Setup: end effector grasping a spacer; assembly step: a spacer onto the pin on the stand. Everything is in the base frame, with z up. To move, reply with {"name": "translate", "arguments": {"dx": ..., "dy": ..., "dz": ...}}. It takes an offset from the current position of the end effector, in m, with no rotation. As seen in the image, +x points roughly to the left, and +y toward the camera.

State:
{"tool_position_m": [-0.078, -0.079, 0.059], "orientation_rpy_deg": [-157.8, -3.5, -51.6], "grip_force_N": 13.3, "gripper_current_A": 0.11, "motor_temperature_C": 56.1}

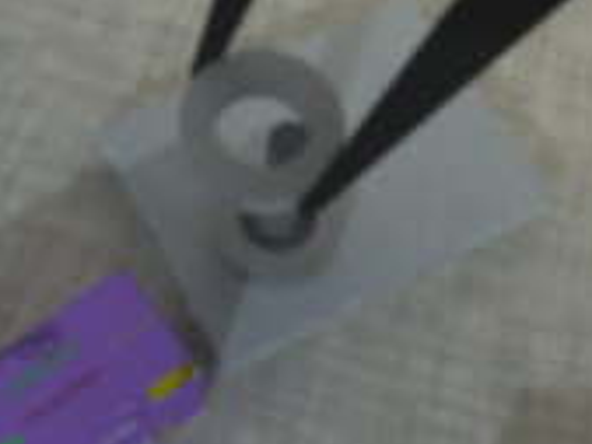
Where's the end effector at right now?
[-0.078, -0.079, 0.059]

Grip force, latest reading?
13.3 N
